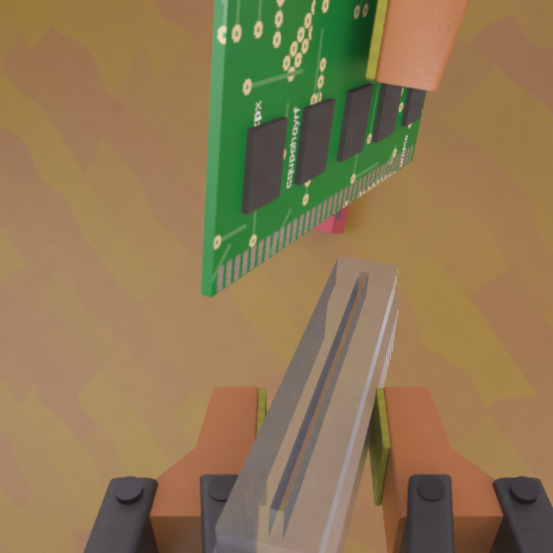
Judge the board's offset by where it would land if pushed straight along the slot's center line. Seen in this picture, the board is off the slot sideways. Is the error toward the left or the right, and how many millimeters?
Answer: Toward the left, 2.3 mm
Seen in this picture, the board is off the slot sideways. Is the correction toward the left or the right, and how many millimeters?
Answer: Toward the right, 2.3 mm
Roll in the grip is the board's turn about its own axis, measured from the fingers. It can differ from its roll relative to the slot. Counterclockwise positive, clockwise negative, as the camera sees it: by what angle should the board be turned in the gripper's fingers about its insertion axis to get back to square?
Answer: 15°
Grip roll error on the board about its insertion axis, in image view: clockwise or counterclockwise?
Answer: clockwise
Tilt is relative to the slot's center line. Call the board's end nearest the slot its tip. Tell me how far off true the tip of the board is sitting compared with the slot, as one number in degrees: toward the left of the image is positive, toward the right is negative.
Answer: 4°
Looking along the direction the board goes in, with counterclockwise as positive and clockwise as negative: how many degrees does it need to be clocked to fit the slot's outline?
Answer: 15°
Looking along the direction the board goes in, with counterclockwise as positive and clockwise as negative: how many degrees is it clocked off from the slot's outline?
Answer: -15°
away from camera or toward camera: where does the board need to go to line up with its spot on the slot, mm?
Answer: toward camera, 6.8 mm
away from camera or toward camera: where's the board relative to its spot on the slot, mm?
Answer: away from camera, 6.8 mm
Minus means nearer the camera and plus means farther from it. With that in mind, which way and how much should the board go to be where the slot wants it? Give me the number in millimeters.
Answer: -6.8 mm
